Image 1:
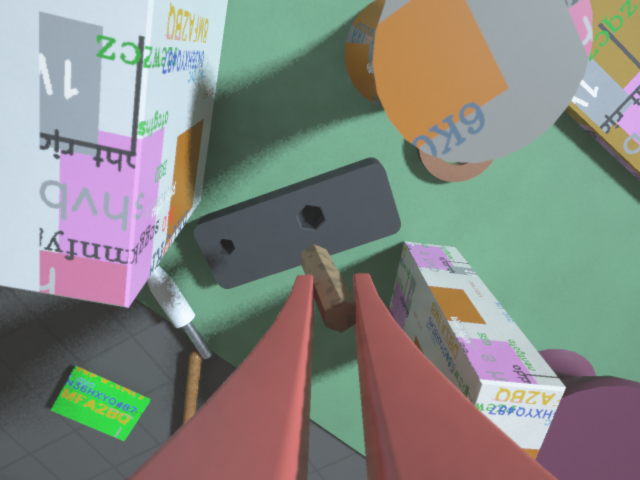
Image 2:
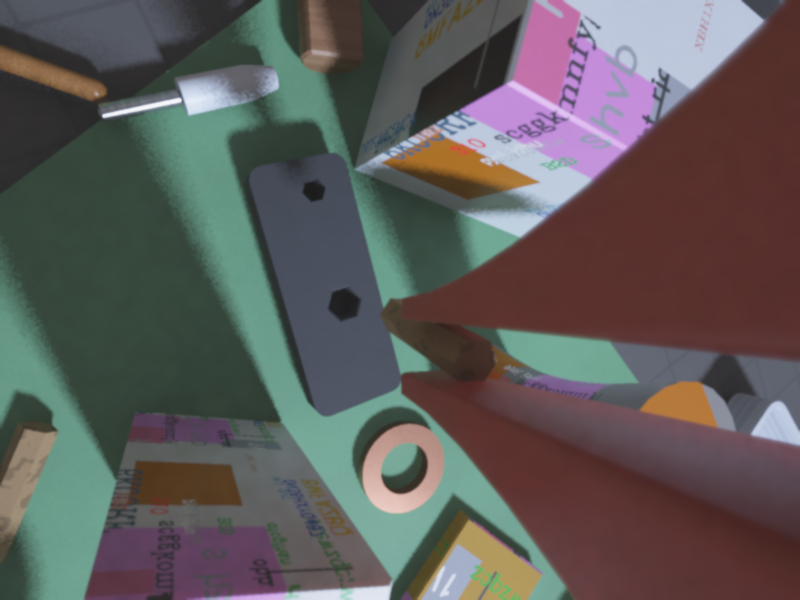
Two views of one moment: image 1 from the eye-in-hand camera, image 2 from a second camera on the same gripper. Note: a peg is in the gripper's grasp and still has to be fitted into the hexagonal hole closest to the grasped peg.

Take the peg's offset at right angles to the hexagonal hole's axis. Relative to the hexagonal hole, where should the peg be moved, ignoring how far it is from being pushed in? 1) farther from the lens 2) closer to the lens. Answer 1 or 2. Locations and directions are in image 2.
2
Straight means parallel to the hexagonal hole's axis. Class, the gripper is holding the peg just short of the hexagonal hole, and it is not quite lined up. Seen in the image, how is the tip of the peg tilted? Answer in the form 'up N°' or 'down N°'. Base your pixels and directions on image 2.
up 9°
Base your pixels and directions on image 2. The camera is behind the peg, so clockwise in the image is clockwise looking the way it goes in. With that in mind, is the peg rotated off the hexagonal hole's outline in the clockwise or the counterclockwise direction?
It's rotated off in the clockwise direction.
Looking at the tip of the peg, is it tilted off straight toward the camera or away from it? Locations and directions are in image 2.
Toward
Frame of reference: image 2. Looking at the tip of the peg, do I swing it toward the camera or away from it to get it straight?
Away
